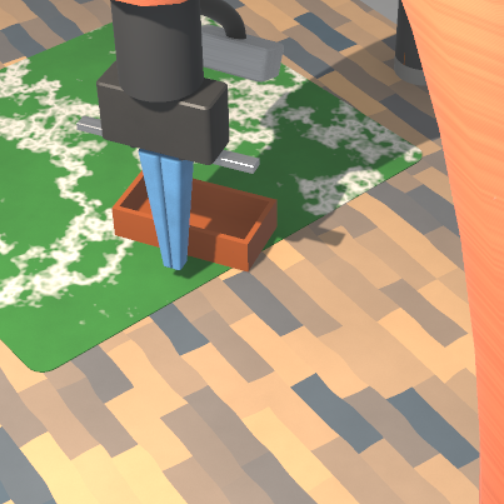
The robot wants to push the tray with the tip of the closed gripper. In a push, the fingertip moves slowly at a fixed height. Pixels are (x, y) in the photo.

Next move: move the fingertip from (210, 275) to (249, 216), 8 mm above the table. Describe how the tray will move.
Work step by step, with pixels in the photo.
In the photo, it goes mostly up.
The center of mass is at (195, 221).
The push's line passes right of the center of mass.
Pushing up, right of the center of mass, turns it counterclockwise.
Answer: It slides, and turns counterclockwise by about 40° (seen from above).
